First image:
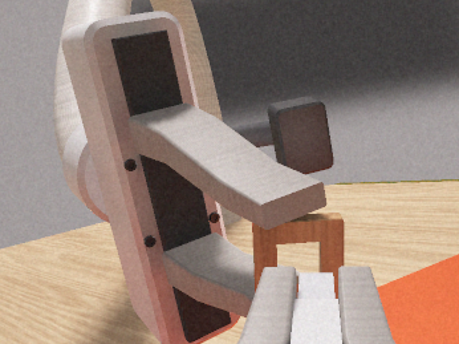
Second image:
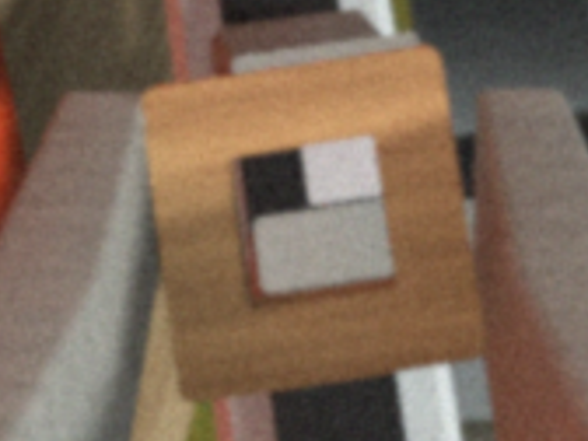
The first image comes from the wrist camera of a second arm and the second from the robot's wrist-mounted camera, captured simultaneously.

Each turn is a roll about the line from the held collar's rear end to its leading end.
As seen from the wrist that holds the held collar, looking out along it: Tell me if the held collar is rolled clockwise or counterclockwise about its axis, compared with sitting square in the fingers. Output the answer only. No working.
counterclockwise
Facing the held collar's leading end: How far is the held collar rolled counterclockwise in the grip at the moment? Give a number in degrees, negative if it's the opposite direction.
-8.2
